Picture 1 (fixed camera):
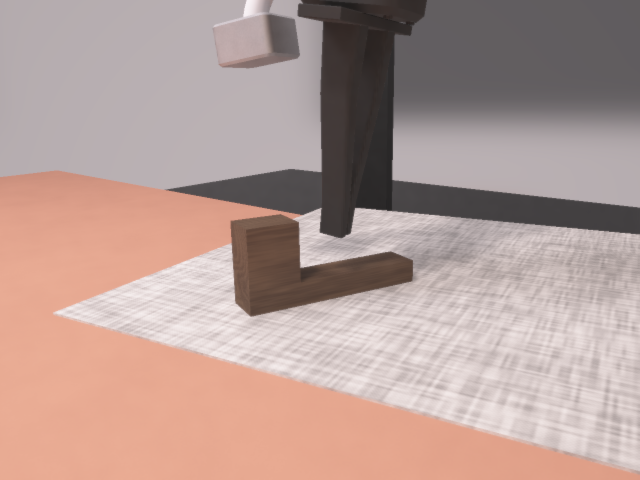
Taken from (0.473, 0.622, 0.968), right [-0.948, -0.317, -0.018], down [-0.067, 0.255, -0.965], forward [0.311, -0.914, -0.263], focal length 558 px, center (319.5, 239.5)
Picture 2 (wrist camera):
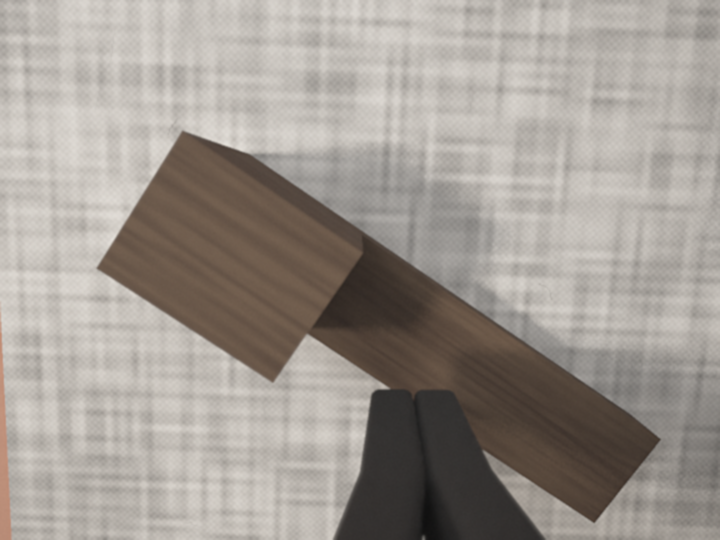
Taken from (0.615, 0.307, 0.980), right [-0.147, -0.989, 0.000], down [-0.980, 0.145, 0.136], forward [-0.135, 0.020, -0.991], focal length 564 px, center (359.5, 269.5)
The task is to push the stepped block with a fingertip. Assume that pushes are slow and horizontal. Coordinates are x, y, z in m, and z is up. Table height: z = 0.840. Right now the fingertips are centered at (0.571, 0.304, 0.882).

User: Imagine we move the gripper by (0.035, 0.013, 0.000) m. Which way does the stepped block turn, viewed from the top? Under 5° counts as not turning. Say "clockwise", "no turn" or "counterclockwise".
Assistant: no turn
